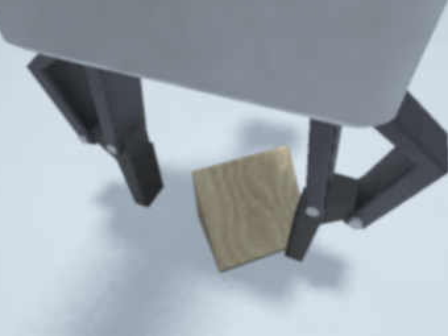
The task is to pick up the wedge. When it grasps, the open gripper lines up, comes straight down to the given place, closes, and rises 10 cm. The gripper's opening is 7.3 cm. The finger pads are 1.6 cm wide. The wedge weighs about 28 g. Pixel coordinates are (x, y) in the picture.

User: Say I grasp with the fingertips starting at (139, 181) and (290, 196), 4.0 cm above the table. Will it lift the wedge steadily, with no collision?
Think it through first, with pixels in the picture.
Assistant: Way in: clear.
Between the pads: nothing. They close 0.3 cm short of it.
Answer: No
